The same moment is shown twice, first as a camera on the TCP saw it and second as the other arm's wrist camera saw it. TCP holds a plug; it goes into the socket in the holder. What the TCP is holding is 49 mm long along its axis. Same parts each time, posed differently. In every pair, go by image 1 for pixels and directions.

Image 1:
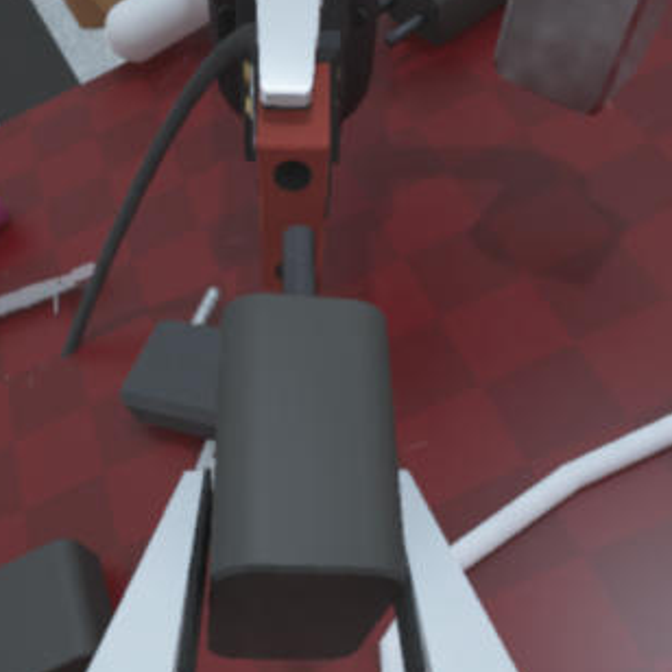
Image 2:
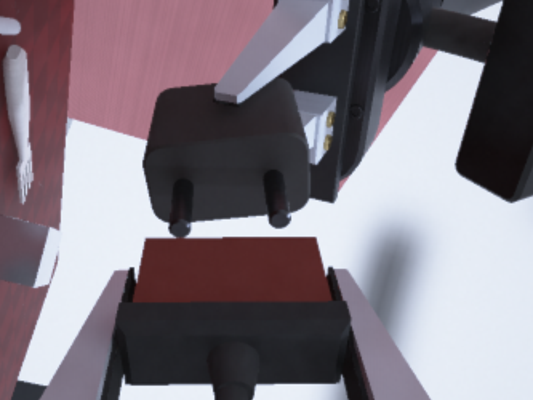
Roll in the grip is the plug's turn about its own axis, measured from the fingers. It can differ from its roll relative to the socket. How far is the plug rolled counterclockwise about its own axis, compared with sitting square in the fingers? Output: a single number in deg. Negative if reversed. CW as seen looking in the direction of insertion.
-5.9
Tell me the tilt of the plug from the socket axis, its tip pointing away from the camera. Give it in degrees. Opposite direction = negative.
-0.2
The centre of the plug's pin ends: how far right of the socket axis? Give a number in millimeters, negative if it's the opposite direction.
+0.1
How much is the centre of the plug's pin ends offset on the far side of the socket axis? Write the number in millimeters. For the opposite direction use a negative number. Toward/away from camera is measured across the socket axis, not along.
0.0
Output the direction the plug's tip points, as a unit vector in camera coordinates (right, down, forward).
[-0.02, -0.89, 0.46]
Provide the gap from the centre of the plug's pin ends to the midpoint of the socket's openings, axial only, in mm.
10.7

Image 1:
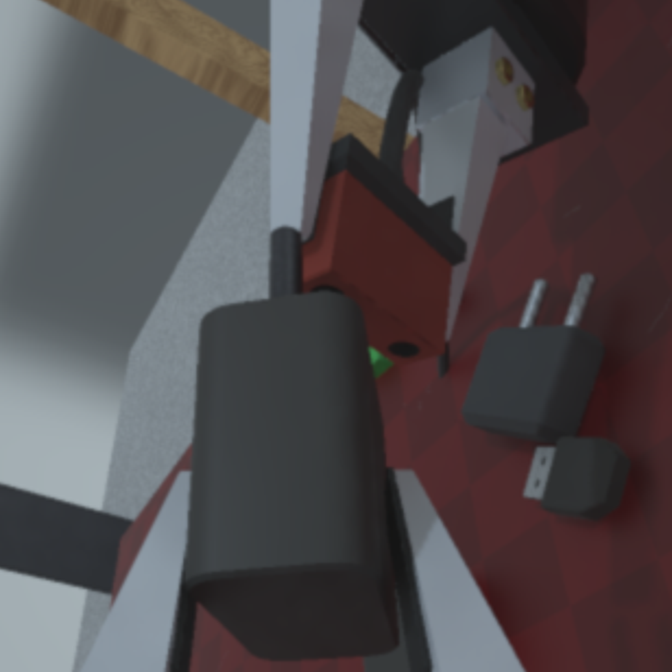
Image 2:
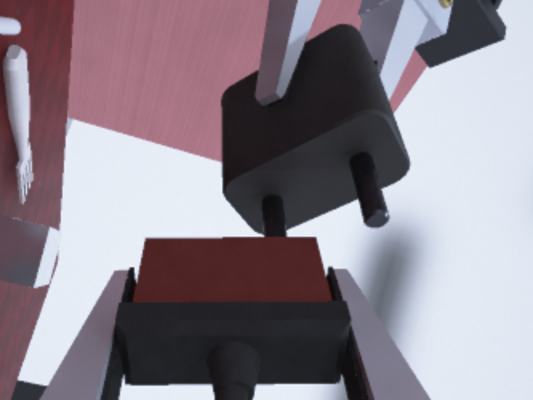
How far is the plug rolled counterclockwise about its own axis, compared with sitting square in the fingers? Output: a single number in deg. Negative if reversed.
+11.7
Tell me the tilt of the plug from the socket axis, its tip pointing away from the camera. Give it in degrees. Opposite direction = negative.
+9.0
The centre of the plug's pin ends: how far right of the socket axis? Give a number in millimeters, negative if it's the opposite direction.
-11.0
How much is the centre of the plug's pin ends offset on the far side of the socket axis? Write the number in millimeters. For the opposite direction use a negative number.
-12.7
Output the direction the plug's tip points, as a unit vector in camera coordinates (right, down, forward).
[-0.02, -0.89, 0.46]
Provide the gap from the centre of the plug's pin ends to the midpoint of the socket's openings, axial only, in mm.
2.6

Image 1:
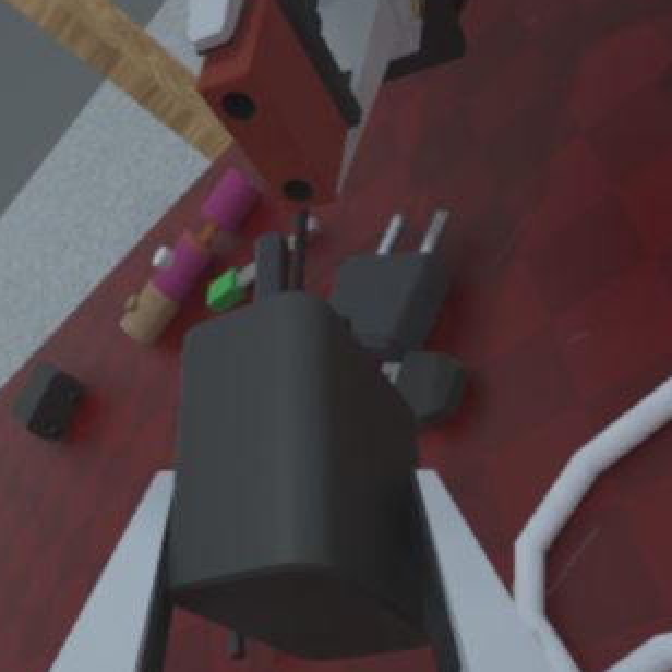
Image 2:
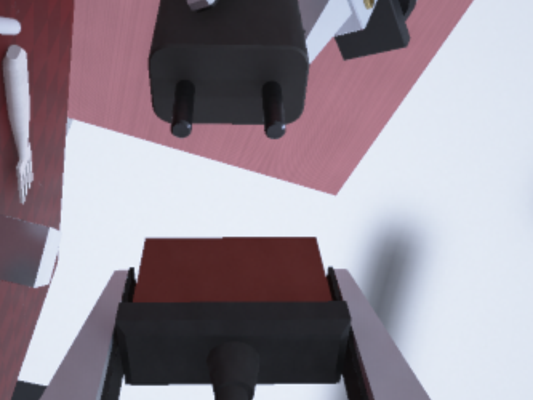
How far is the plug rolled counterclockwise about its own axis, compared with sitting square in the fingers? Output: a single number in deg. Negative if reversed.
+29.7
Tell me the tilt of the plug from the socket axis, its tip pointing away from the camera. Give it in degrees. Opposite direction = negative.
+7.6
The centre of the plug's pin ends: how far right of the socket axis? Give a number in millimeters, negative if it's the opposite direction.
+9.2
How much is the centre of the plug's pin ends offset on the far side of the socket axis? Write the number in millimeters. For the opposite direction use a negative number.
-6.8
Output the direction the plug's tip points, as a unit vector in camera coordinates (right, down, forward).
[-0.02, -0.89, 0.46]
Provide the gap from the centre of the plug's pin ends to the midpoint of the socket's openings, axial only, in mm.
28.0

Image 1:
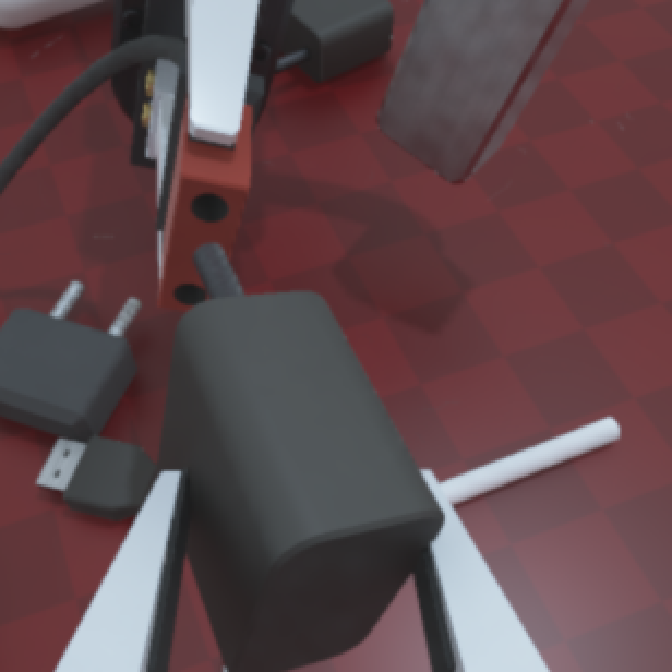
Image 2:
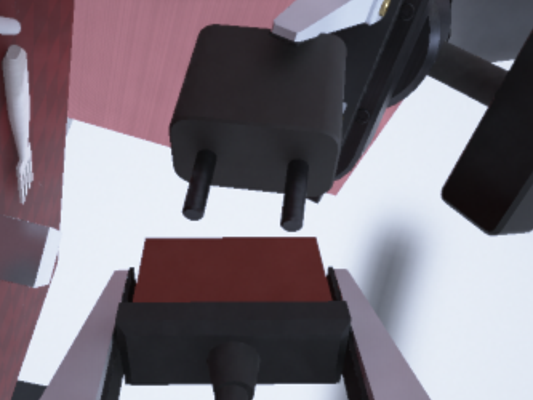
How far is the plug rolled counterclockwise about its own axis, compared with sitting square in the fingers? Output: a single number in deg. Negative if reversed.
-13.1
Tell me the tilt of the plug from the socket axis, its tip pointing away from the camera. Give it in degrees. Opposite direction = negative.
+7.7
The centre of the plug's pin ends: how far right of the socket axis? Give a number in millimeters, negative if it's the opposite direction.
+0.4
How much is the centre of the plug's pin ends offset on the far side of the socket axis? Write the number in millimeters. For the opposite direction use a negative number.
-2.2
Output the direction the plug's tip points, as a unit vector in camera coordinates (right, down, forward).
[-0.37, -0.79, 0.50]
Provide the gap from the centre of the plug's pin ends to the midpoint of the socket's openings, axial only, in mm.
12.2

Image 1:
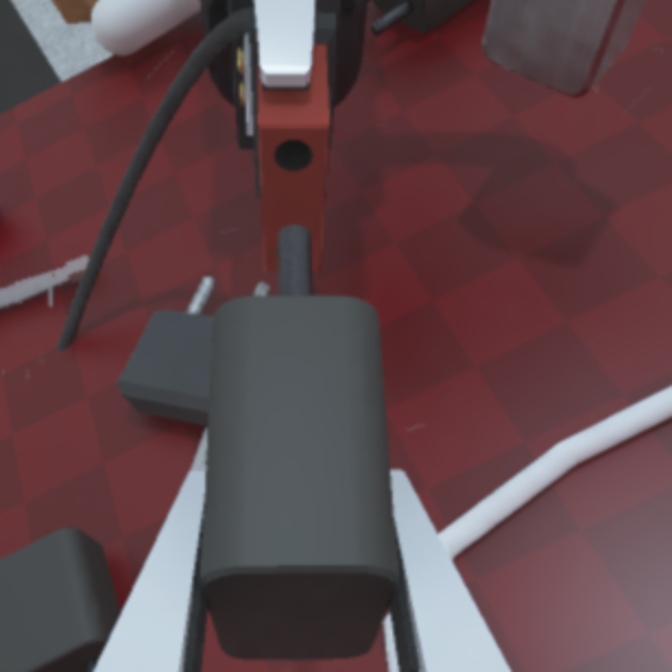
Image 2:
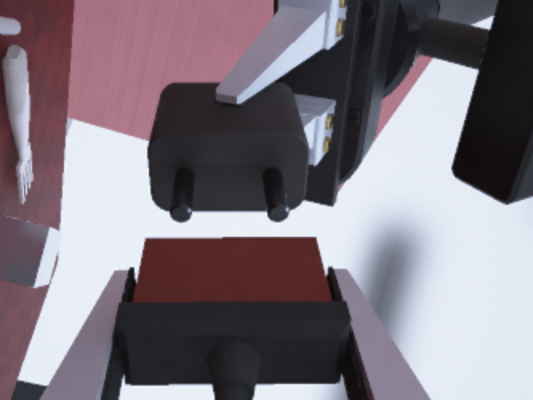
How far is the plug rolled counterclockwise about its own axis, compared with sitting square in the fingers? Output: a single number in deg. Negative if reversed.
0.0
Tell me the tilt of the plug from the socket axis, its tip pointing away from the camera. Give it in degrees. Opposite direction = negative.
0.0
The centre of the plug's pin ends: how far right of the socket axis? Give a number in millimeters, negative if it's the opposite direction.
0.0
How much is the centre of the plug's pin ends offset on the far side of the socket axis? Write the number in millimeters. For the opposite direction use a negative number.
0.0
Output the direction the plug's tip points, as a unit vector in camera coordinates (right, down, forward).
[-0.02, -0.89, 0.46]
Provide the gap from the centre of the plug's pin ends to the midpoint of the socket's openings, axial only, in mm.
14.7

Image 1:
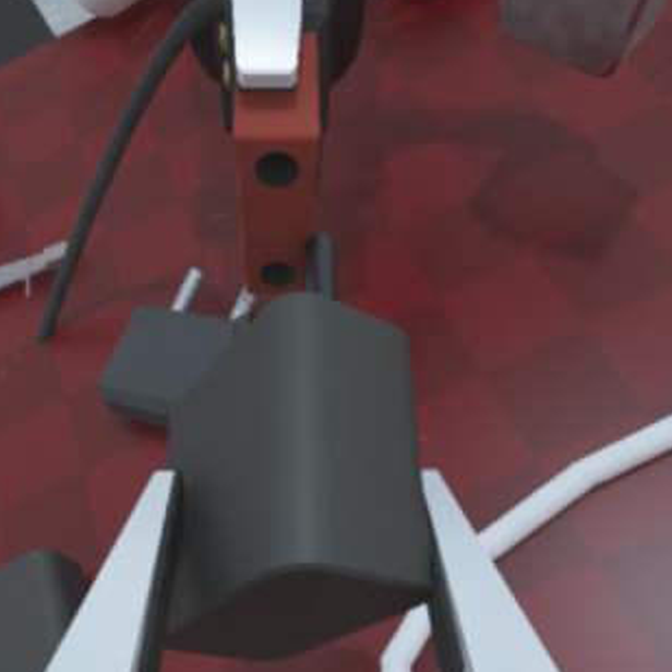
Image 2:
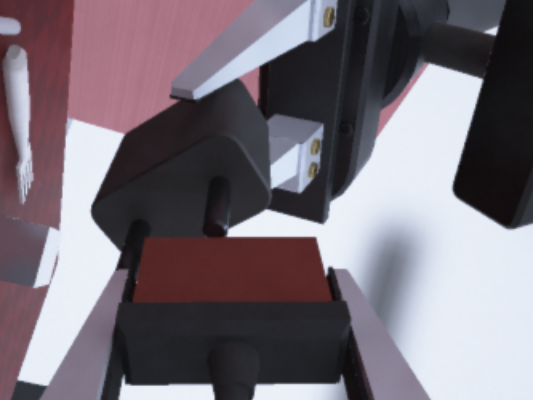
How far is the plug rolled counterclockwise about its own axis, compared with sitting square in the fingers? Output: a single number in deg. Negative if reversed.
-31.8
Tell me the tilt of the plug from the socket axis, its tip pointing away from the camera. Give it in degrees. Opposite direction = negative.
+2.9
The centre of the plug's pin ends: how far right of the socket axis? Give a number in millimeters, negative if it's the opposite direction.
+0.5
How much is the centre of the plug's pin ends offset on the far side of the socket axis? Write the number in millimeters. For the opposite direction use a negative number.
+10.7
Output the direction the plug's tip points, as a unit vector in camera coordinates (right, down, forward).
[-0.02, -0.89, 0.46]
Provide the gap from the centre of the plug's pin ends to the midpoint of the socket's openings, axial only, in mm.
0.7
